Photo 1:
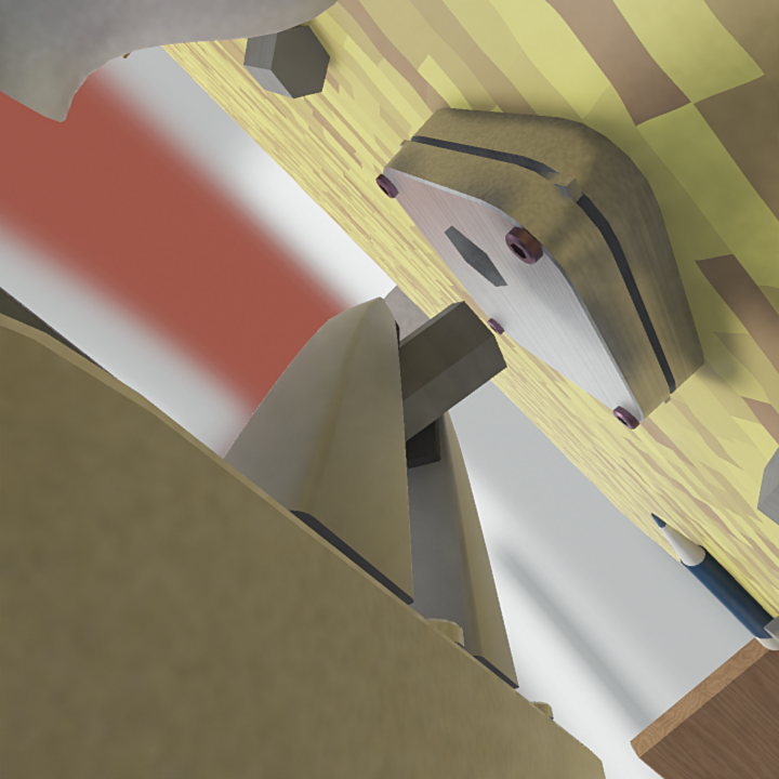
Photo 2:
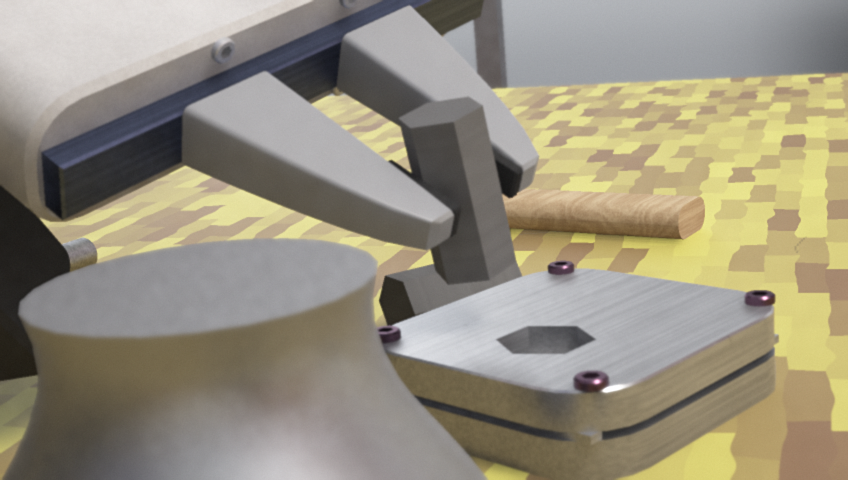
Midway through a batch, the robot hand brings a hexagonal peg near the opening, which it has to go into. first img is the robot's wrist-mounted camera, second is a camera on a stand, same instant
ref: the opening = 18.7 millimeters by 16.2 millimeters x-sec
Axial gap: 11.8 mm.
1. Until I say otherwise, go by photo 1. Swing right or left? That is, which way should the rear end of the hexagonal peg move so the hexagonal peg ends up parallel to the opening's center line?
right

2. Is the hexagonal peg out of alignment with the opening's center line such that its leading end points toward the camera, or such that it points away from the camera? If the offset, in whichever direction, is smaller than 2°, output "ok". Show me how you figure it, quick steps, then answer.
If it were straight, the hexagonal peg would be seen about 84° from end-on
It's seen about 76° from end-on
Its rear end leans 84 - 76 = 8° toward the camera, so its leading end points away from the camera
Answer: away

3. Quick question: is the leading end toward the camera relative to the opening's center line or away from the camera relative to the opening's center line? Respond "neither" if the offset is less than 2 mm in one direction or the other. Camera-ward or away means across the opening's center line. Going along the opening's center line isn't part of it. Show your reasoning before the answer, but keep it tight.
Photo 1: leading end at [478, 334], opening at [475, 258]
Photo 2: leading end at [475, 266], opening at [545, 339]
Let g be the gap along the axis, d the offset away from photo 1's camera, and s the offset to the right in photo 1
s ≈ 10.8 mm
In photo 1 it looks 8.7 mm out along the axis: 0.98 g + 0.21 d - 0.01 s = 8.7
In photo 2 it looks -12.4 mm across the axis (right is positive): 1.0 d + 0.01 s = -12.4
Solving: g = 11.7 mm, d = -12.5 mm
Answer: toward
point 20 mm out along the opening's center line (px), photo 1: [406, 328]
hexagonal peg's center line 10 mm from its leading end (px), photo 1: [434, 366]
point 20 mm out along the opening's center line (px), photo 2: [538, 233]
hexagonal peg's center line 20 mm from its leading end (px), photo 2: [453, 169]
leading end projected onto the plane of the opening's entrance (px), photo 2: [480, 325]
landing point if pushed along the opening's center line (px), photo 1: [526, 286]

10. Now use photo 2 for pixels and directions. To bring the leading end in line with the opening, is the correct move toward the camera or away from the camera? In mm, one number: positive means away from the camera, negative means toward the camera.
-11.3

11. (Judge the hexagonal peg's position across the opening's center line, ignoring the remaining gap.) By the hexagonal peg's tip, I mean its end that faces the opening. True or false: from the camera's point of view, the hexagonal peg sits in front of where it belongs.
False
